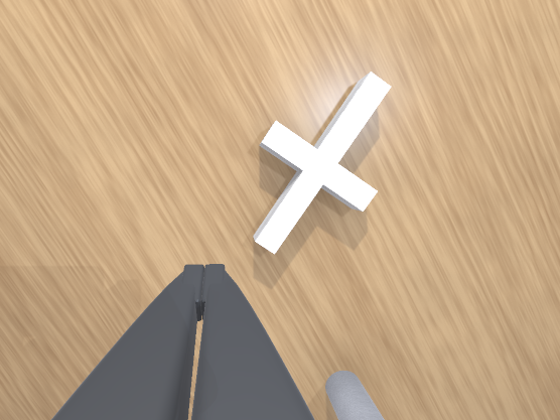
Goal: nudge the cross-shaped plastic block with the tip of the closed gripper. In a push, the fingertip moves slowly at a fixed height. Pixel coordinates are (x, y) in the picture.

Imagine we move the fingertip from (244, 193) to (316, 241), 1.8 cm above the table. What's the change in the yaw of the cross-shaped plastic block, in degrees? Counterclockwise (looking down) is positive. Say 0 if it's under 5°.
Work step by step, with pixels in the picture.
In the picture, it goes mostly right.
The center of mass is at (316, 167).
The push's line passes below the center of mass.
Pushing right, below the center of mass, turns it counterclockwise.
Answer: 36
